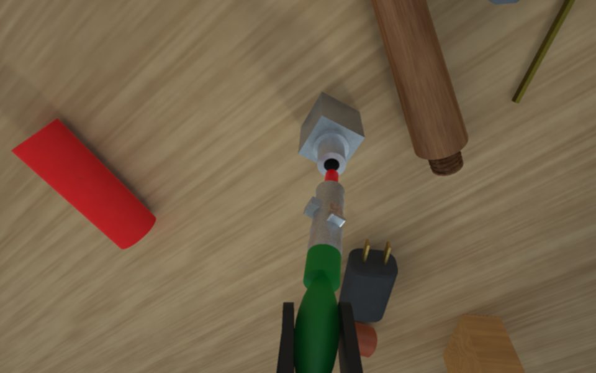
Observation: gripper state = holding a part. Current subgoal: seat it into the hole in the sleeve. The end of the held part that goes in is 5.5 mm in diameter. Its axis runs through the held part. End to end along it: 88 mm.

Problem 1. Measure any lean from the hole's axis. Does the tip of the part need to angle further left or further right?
Further left

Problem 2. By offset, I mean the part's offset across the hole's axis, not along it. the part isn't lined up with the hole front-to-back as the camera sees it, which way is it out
back, away from the camera

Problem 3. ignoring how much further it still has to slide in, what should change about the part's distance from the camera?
make it closer

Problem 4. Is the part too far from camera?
Yes
